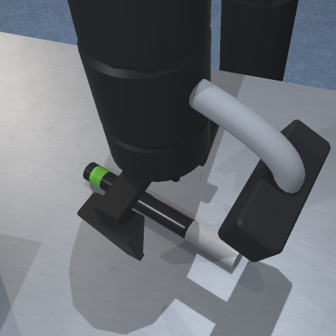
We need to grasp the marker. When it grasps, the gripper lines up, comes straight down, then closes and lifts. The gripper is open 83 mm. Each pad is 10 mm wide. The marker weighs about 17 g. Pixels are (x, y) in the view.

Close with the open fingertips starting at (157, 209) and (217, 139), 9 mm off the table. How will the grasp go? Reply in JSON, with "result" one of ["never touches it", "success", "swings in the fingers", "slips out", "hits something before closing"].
{"result": "hits something before closing"}
